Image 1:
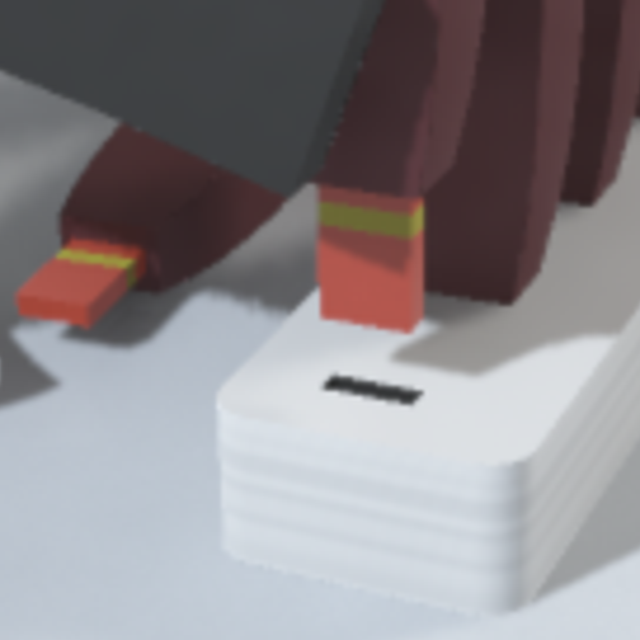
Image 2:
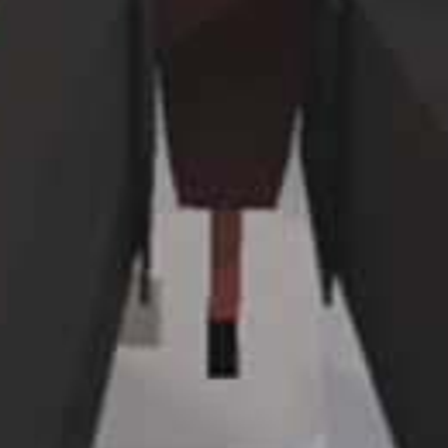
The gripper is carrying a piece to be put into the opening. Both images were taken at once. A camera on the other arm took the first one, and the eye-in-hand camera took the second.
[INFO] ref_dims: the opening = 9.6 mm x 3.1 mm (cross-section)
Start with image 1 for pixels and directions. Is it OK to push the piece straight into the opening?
Yes. It's lined up and straight, so slide it straight in.

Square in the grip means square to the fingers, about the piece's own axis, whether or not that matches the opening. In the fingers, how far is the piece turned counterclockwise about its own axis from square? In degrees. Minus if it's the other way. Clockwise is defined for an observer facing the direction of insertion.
0
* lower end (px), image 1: [371, 320]
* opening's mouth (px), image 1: [371, 389]
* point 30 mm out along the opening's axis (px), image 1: [369, 95]
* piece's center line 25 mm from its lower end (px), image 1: [368, 69]
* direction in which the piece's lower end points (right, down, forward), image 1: [0.07, 0.86, 0.51]
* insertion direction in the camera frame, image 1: [0.07, 0.86, 0.51]
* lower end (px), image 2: [223, 284]
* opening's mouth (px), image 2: [222, 341]
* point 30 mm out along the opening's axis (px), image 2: [227, 95]
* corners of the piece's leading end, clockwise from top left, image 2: [208, 251], [237, 252], [239, 318], [209, 318]
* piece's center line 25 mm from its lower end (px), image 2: [228, 72]
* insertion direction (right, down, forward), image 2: [0.00, 0.80, 0.60]
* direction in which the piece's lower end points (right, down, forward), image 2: [0.00, 0.80, 0.60]
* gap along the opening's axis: 7.5 mm
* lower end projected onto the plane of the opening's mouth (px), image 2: [222, 341]
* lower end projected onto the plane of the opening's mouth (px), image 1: [372, 389]
